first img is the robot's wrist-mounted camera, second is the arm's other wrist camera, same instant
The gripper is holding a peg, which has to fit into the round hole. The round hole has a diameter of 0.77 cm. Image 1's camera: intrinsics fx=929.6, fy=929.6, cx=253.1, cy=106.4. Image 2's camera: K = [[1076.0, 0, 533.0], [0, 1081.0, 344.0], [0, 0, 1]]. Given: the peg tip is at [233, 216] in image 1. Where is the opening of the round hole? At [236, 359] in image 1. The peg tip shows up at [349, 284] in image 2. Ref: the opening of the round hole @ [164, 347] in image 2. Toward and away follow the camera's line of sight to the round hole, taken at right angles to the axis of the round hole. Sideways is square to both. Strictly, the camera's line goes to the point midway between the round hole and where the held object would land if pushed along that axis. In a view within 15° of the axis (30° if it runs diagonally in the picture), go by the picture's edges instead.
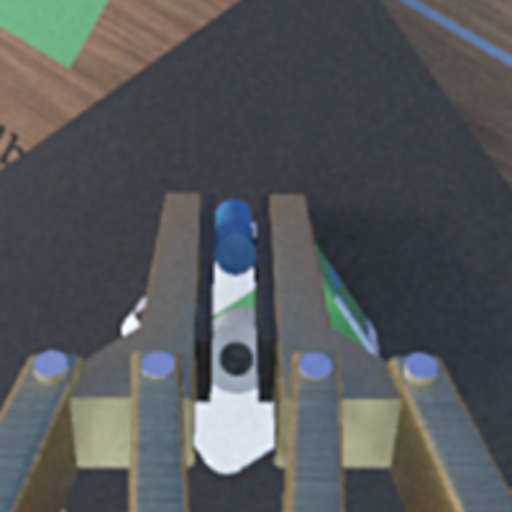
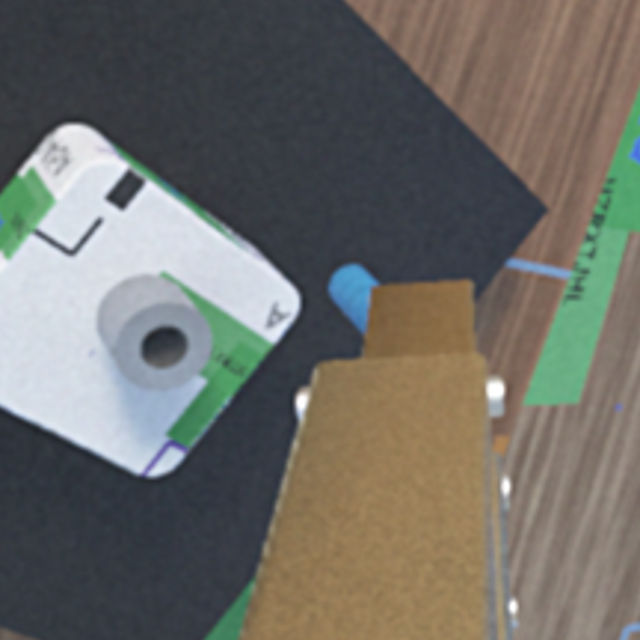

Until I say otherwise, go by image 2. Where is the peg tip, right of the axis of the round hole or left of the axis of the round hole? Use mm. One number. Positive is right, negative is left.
29.3
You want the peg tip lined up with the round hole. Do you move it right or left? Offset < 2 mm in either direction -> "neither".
left
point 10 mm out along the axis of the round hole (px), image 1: [230, 375]
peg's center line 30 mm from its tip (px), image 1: [235, 247]
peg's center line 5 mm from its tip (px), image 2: [361, 298]
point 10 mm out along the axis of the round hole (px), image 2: [182, 373]
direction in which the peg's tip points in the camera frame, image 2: [-0.54, -0.50, 0.68]
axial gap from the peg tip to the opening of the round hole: 2.7 mm
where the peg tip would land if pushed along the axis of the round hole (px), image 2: [342, 279]
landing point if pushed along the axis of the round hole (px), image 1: [235, 214]
